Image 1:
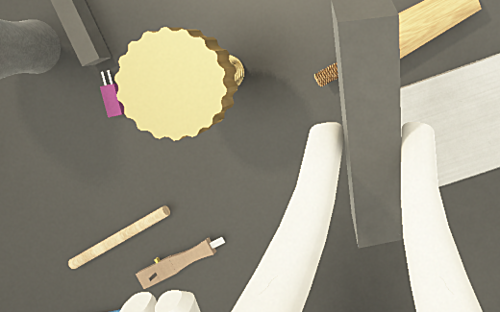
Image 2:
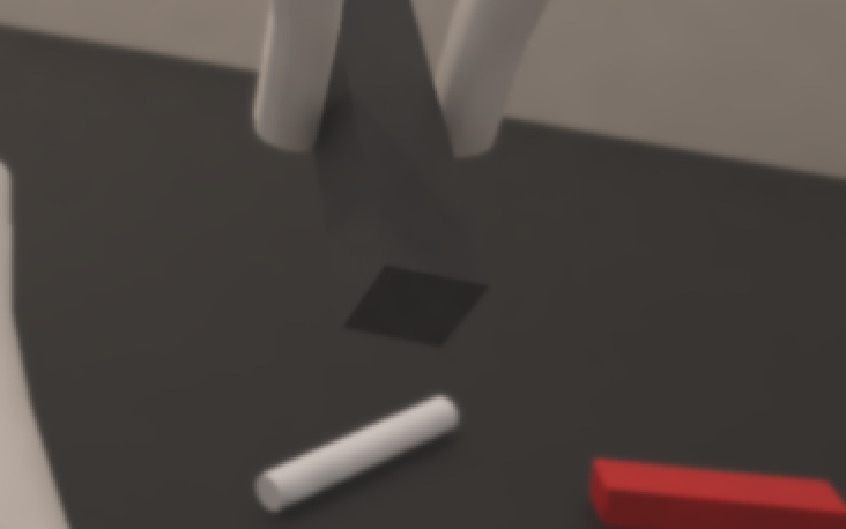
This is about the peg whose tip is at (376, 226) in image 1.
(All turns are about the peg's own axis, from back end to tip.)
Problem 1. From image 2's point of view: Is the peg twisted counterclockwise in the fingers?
No
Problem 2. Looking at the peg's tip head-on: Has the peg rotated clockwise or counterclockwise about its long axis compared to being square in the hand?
Clockwise
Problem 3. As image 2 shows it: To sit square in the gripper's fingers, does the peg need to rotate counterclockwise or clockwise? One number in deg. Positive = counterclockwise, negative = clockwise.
13
